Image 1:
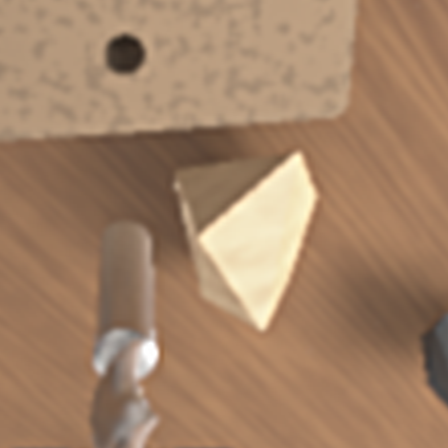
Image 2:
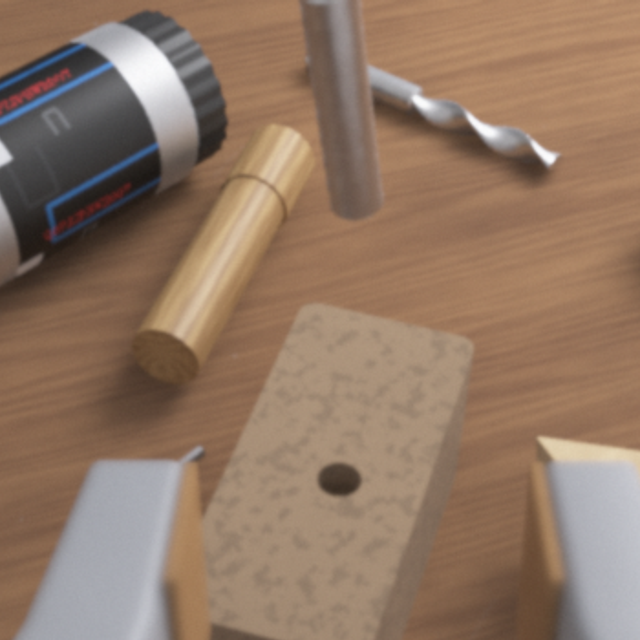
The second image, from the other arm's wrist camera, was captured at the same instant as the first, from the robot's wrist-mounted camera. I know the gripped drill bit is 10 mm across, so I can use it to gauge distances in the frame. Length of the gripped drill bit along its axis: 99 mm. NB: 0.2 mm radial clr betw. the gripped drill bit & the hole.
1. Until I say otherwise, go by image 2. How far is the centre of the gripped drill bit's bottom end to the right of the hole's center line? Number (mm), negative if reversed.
1.2

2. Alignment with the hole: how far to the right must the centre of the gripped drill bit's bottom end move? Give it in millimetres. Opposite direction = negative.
-1.2

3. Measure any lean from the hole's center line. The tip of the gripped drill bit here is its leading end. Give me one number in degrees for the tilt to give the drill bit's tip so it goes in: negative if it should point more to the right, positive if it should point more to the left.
+9°

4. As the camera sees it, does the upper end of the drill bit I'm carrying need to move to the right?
Yes

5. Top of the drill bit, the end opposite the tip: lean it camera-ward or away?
Camera-ward

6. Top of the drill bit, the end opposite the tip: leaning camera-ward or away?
Away
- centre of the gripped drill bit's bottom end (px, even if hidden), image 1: x=125, y=243
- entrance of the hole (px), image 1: x=124, y=54
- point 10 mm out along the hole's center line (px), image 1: x=124, y=74
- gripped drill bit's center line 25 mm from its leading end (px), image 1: x=124, y=304
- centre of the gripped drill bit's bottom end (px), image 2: x=357, y=207
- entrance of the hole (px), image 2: x=339, y=479
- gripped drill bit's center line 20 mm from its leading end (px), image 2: x=344, y=113
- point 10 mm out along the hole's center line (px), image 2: x=340, y=450
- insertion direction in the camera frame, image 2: [-0.04, 0.60, 0.80]
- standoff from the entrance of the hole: 78.5 mm
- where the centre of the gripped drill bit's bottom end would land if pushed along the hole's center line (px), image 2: x=344, y=481
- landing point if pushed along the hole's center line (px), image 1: x=124, y=60

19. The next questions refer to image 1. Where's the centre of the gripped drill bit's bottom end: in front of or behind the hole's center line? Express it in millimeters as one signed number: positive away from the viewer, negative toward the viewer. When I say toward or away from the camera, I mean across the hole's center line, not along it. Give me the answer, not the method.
1.3

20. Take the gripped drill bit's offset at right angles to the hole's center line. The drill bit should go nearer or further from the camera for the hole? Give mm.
Nearer, 1.3 mm.
